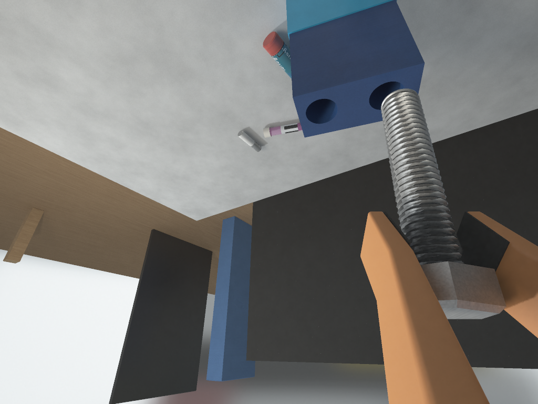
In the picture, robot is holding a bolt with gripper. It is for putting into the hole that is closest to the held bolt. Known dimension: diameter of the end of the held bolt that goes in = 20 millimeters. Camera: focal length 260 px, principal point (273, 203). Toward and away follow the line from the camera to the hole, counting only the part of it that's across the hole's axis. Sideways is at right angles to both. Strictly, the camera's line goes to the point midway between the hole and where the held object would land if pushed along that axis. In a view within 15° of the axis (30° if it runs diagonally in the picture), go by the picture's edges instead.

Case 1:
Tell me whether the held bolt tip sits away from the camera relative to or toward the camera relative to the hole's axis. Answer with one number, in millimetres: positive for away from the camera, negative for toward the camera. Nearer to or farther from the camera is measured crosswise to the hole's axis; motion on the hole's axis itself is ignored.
-8.7
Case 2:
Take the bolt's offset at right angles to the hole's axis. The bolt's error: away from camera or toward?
Toward the camera.
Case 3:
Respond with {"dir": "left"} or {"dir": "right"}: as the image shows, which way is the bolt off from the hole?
{"dir": "right"}
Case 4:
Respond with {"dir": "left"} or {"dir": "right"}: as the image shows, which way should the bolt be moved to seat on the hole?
{"dir": "left"}
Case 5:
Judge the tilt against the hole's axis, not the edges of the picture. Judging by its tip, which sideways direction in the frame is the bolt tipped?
Right
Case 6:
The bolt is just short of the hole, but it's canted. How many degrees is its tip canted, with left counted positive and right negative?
-4°
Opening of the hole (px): (386, 96)
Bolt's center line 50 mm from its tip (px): (414, 175)
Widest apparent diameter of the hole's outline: 38 px
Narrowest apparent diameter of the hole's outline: 25 px
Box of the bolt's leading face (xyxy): [382, 88, 417, 115]
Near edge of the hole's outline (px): (382, 84)
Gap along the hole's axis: 17.9 mm
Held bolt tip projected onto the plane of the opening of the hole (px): (392, 82)
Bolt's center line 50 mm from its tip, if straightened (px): (424, 175)
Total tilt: 5°
